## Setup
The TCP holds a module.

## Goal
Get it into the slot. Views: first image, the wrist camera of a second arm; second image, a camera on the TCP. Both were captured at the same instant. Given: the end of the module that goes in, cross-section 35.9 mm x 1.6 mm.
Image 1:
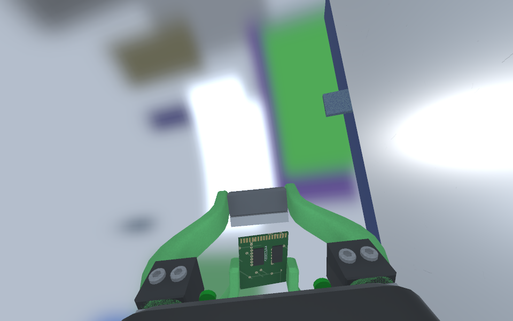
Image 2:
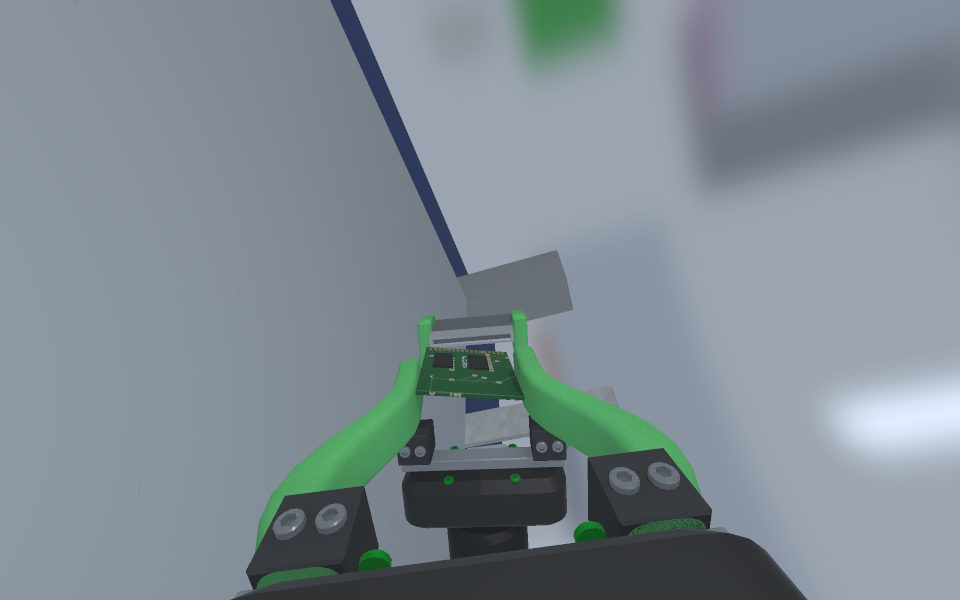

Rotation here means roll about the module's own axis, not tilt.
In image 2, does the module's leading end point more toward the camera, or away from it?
away
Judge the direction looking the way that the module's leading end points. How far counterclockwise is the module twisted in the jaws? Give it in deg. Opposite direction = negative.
-11
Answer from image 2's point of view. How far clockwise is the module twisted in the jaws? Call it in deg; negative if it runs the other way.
11
